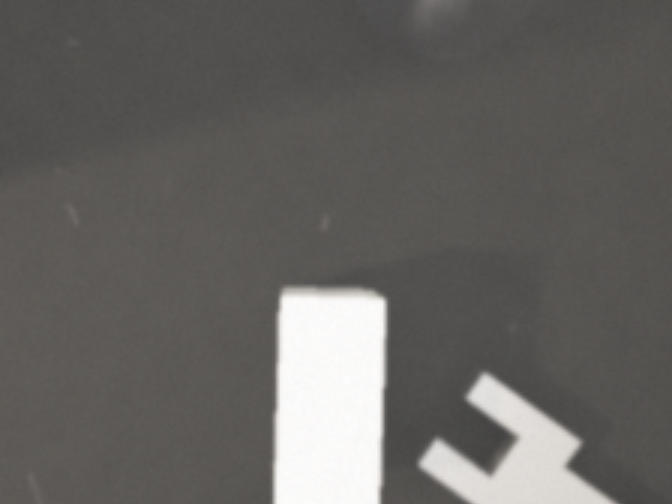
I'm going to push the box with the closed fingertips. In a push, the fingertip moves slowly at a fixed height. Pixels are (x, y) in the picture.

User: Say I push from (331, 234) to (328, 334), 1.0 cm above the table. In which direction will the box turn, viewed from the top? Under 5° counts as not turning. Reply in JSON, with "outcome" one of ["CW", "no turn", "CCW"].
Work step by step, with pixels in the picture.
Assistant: In the picture, it goes mostly down.
The center of mass is at (327, 391). Projected to the push's height, it's at (326, 386).
The push's line passes through the center of mass.
Pushing down, through the center of mass, slides it with almost no turn.
Answer: {"outcome": "no turn"}
